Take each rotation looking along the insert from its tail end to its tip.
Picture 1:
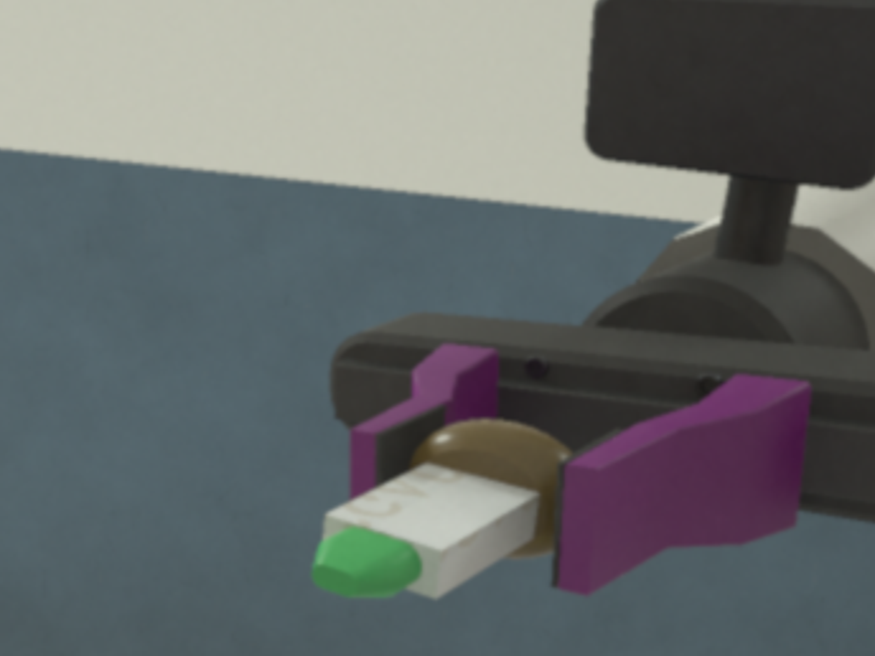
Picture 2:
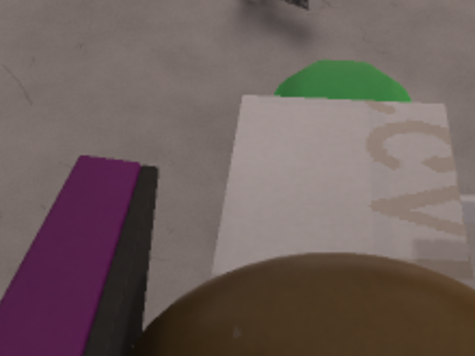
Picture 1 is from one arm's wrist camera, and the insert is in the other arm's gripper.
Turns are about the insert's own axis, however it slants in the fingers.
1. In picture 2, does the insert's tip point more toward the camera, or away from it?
away

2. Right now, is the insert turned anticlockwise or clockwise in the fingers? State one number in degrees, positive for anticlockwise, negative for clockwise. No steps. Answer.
5
